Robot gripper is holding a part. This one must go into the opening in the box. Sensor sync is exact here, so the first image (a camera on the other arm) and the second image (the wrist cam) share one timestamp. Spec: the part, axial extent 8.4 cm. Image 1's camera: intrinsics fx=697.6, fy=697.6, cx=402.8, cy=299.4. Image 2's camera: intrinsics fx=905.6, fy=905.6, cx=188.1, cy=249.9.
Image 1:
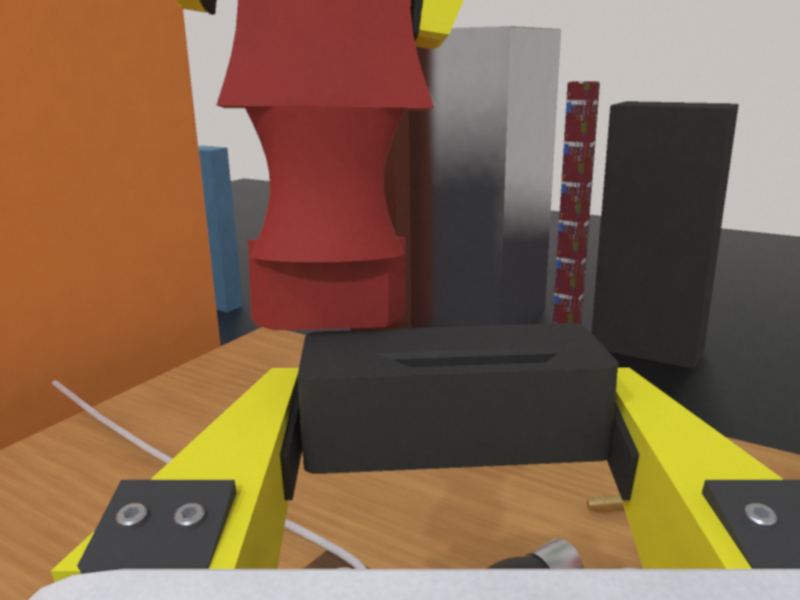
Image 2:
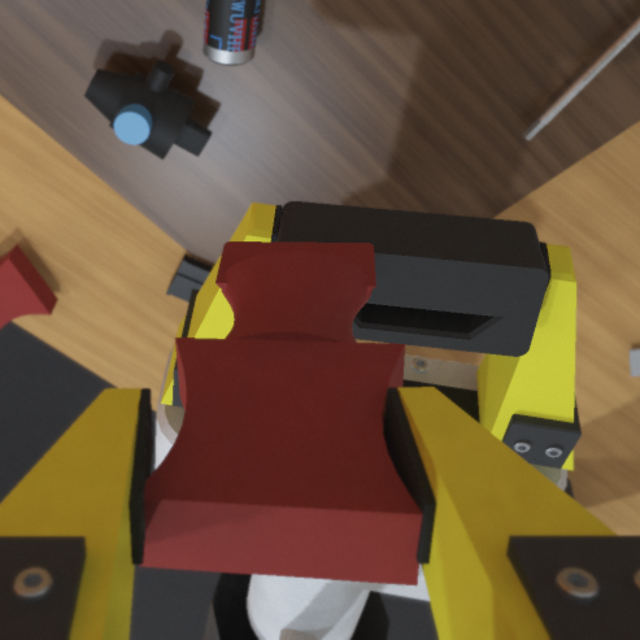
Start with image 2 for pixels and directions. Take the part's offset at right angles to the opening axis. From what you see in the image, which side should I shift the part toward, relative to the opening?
The right
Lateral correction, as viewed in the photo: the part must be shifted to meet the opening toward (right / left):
Right
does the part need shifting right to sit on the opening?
yes
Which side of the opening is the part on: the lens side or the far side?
the lens side
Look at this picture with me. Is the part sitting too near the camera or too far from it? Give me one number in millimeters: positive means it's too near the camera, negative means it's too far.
+19.2 mm
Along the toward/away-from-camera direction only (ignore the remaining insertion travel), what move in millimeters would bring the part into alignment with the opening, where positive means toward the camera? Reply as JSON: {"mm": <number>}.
{"mm": -19.2}
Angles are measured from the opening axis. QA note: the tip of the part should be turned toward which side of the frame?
Right
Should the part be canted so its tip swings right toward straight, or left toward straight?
Right
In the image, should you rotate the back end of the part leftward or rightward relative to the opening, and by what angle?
Leftward, 2°
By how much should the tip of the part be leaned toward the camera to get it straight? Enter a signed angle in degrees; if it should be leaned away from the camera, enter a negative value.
4°
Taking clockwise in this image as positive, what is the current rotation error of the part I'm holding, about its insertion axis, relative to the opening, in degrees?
-5°
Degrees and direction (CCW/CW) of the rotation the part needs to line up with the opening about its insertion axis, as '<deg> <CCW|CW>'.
5 CW
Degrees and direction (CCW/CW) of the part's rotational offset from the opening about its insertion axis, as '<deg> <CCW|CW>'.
5 CCW
